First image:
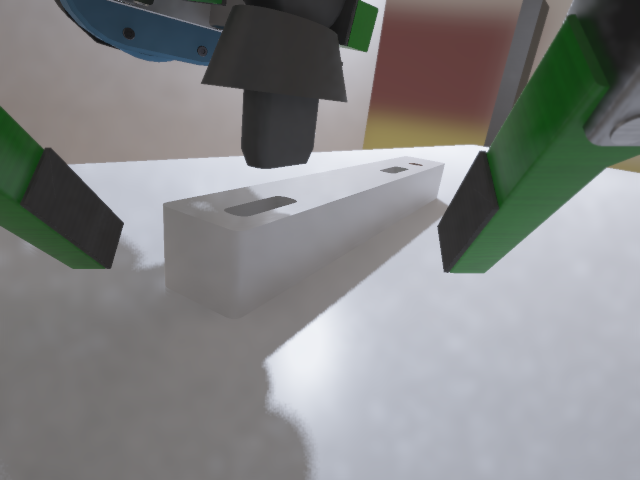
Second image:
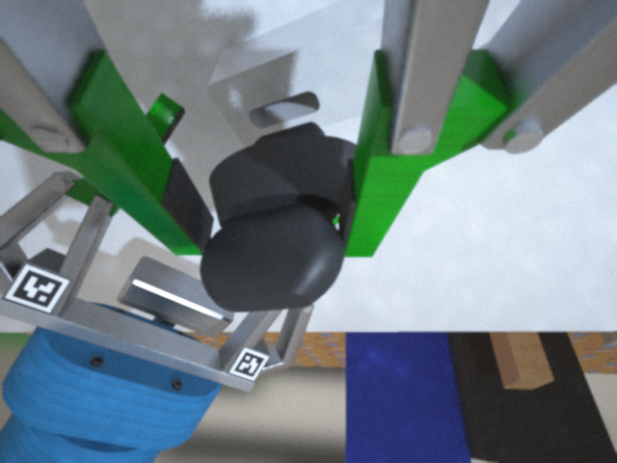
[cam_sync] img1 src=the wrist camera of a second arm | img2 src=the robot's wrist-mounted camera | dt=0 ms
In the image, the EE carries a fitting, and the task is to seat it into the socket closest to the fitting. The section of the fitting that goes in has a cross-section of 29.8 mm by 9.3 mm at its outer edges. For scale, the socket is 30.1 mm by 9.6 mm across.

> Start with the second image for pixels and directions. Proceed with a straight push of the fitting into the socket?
No. Shift the fitting 3.8 mm left and 1.0 mm towards the camera. Then guide it straight in.
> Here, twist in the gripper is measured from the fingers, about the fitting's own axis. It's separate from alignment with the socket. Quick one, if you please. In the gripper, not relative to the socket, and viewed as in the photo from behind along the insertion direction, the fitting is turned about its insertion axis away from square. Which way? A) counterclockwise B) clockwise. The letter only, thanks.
A
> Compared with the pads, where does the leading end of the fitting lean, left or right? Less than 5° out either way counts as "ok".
ok
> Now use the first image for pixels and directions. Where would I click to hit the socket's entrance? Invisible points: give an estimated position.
[263, 205]
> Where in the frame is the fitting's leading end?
[278, 163]
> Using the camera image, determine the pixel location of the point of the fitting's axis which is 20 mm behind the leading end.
[284, 96]
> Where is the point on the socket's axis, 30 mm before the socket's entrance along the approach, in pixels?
[270, 108]
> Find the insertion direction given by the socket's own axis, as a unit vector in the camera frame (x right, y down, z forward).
[-0.12, 0.93, 0.35]
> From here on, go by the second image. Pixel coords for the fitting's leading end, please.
[288, 137]
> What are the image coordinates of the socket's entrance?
[283, 111]
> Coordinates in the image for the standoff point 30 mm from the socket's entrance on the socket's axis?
[273, 163]
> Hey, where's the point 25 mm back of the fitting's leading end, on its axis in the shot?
[281, 185]
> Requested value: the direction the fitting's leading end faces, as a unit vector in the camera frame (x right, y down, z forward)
[0.07, -0.82, 0.56]
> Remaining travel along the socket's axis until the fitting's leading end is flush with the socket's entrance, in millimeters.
13.8 mm
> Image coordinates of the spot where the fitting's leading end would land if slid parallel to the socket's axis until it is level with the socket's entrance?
[292, 115]
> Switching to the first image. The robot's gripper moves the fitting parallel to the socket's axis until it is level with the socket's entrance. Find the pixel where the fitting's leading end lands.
[275, 205]
